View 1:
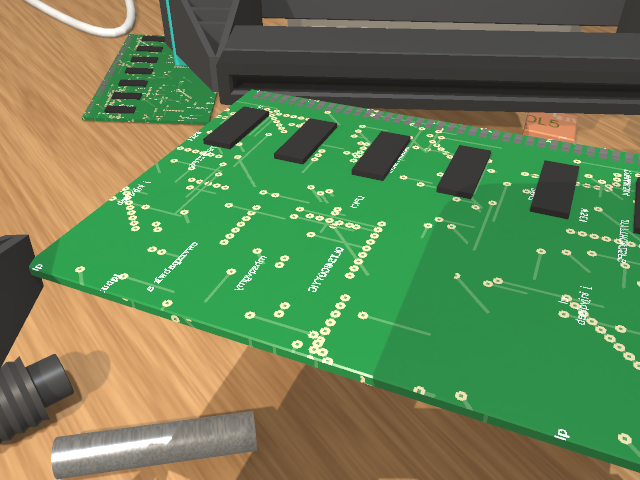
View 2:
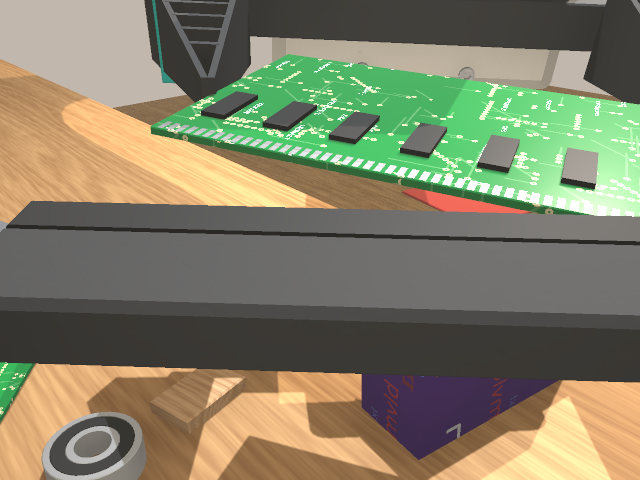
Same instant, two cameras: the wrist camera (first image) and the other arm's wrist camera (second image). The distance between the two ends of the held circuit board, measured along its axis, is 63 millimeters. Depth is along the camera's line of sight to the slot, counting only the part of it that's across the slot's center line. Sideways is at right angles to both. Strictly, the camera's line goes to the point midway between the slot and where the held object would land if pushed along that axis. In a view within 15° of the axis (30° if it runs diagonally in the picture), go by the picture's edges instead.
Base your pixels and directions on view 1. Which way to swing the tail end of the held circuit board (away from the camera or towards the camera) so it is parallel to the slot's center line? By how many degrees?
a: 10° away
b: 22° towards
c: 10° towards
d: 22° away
a
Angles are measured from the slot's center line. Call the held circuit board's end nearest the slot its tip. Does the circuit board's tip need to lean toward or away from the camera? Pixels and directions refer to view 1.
It needs to lean toward the camera.
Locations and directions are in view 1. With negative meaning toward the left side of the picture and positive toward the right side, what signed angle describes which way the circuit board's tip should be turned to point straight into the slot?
-18°
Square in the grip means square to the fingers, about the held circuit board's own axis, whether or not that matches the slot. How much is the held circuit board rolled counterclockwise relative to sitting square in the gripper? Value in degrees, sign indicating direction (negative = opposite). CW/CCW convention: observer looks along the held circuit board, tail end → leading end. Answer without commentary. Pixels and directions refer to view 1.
0
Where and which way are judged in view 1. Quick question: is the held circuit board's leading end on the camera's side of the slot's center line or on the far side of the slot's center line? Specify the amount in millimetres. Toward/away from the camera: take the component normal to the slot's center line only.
Camera's side, 0.3 mm
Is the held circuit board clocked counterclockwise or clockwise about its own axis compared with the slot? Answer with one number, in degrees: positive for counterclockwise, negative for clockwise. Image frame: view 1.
1
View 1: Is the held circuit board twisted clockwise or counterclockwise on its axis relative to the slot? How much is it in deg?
Counterclockwise, 1°
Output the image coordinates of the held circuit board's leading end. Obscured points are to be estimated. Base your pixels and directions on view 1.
(490, 132)
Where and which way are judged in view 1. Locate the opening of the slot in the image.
(472, 90)
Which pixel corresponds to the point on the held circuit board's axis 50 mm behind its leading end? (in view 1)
(408, 306)
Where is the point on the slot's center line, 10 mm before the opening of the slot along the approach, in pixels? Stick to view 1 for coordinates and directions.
(479, 111)
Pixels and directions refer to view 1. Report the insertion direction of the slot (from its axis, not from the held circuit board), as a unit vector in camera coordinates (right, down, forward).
[0.05, -0.61, 0.79]
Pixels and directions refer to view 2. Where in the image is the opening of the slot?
(405, 239)
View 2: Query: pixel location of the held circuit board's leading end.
(393, 179)
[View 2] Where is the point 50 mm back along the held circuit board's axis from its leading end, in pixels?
(455, 97)
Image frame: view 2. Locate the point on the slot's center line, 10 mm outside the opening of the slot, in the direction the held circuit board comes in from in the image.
(400, 207)
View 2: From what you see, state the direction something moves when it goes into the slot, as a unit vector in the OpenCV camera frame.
[-0.03, 0.50, -0.87]
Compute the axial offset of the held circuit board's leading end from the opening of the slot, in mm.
19.4 mm
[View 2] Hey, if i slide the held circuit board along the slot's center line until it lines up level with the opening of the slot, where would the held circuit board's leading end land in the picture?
(403, 236)
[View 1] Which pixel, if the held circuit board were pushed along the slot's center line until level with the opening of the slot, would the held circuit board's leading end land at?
(474, 88)
